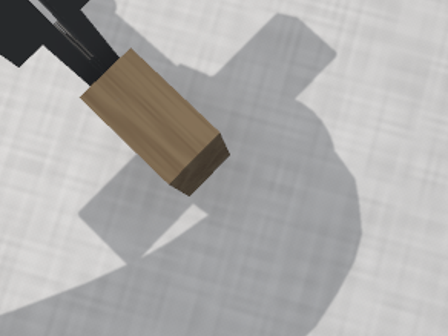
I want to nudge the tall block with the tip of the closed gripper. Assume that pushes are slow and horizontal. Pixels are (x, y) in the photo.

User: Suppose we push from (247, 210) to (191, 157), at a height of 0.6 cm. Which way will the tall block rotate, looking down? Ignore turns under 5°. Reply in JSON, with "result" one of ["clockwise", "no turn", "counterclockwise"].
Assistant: {"result": "no turn"}
